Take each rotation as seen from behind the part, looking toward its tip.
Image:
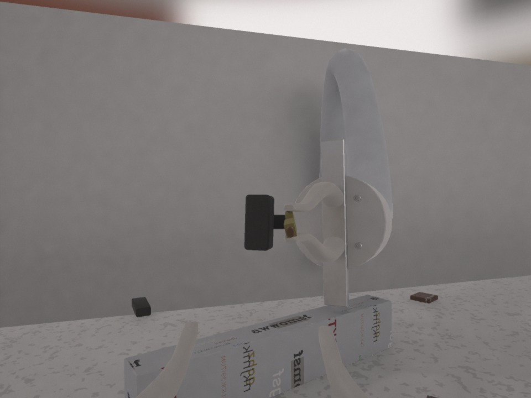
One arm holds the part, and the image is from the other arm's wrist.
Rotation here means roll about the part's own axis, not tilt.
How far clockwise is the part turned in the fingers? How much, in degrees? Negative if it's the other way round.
12
